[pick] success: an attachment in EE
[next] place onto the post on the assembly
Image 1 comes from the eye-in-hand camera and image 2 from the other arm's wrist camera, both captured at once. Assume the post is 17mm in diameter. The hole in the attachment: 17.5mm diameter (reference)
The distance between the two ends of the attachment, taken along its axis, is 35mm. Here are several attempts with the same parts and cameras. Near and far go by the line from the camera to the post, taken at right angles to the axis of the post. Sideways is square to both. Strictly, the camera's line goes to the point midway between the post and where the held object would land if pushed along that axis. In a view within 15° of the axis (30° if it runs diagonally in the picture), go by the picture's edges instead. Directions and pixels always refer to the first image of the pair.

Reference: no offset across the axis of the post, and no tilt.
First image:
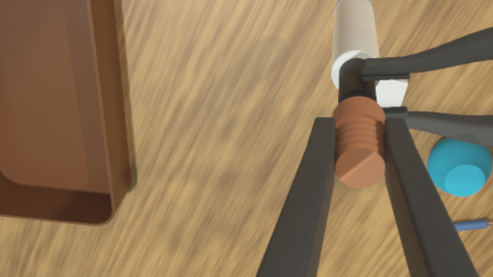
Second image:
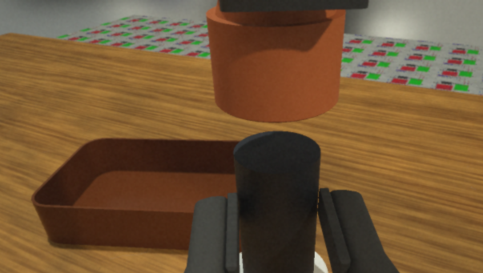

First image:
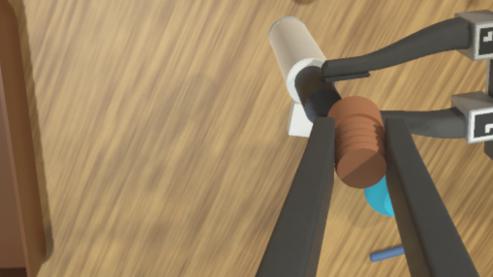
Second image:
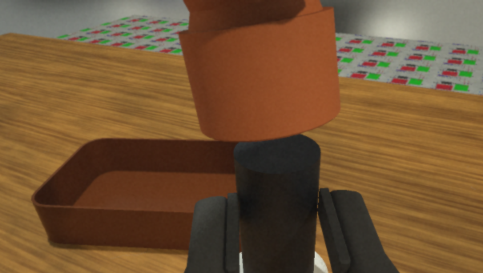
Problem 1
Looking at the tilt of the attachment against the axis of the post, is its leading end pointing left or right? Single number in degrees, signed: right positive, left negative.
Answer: 11

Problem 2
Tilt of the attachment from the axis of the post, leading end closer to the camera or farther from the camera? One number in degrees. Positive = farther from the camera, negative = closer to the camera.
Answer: -3

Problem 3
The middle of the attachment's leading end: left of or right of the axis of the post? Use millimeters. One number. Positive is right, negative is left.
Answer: 9

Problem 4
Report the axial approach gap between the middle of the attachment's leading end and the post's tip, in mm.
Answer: 12 mm

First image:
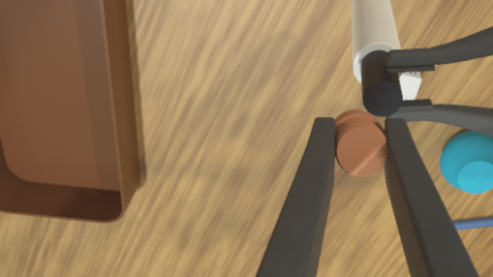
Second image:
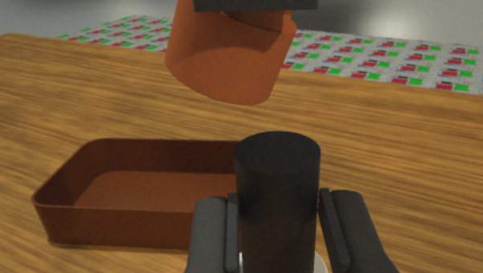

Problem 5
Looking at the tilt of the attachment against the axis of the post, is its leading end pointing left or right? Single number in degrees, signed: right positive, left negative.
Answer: -5

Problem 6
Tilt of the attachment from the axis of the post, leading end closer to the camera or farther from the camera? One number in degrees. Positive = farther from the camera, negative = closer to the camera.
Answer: 22

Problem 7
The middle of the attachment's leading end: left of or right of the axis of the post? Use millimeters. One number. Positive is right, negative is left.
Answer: -12

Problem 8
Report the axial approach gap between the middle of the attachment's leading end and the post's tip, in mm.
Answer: 11 mm

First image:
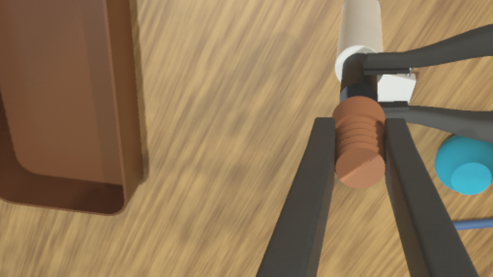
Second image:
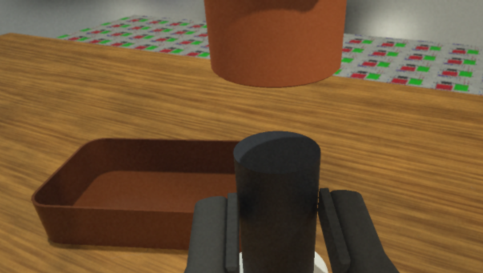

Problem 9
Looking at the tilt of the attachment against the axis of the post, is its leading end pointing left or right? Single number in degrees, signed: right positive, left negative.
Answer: -2

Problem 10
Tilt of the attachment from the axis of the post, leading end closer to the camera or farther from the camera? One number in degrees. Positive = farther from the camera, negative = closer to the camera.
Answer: 0

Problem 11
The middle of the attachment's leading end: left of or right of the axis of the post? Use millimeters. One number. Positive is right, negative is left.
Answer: 0

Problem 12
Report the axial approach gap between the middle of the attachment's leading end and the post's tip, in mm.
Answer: 17 mm

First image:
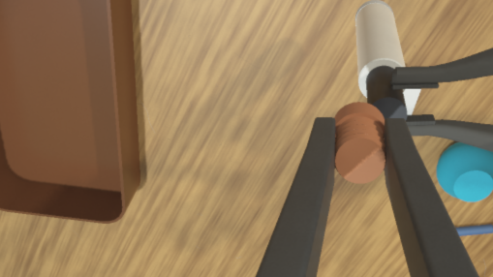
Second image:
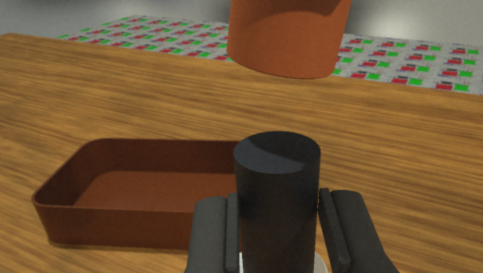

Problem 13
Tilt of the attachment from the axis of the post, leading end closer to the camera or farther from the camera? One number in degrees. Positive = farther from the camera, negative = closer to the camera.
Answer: 10

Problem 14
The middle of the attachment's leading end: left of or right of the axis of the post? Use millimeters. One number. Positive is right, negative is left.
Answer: -13

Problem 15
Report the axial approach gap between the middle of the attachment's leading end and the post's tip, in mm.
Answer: 13 mm
